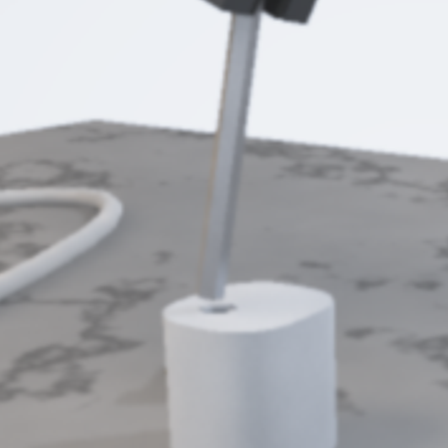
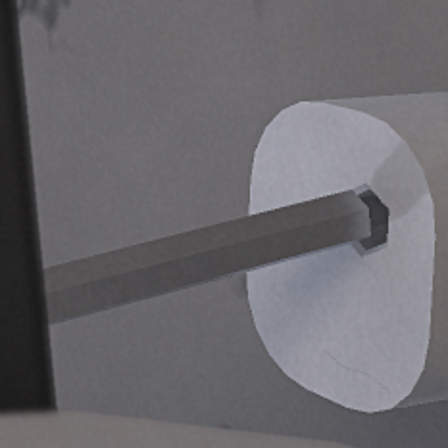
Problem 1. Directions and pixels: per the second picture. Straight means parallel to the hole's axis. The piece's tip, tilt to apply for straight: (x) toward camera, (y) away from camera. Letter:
y
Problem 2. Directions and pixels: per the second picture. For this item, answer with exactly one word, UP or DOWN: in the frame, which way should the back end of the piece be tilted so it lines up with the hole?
UP
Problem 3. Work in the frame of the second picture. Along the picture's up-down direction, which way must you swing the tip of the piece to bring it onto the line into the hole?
Downward
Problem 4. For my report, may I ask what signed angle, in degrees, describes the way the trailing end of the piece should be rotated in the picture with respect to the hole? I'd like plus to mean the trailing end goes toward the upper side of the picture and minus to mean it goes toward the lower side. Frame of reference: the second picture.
+7°
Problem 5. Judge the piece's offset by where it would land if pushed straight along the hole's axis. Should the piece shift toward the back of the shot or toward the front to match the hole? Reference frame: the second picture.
Toward the back
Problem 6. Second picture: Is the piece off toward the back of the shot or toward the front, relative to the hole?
Toward the front
